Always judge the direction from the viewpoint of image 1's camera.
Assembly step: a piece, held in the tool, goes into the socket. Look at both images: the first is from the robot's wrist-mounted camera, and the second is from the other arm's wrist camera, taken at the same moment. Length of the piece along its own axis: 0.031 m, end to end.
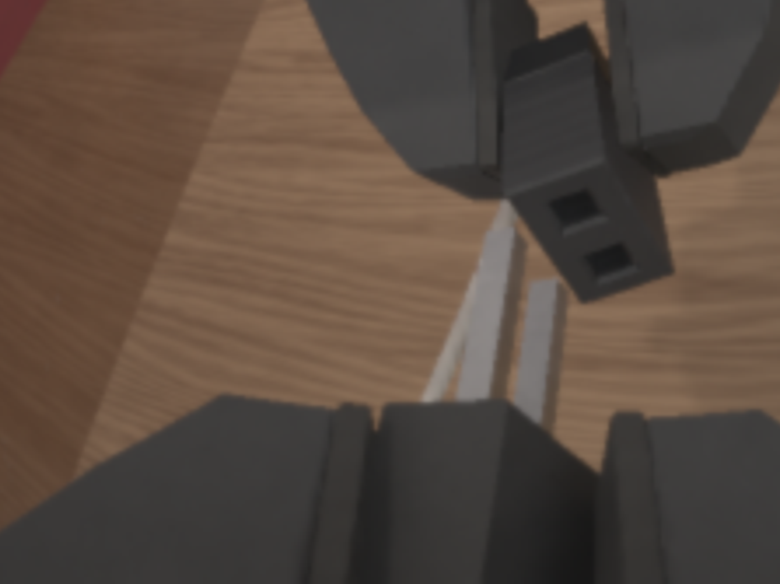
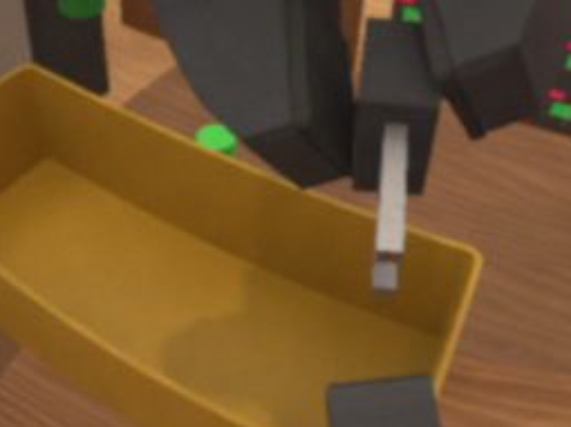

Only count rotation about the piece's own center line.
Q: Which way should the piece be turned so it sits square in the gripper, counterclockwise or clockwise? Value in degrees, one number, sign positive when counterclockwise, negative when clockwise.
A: -27

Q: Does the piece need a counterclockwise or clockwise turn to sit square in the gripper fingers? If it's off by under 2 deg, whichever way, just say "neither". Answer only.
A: clockwise
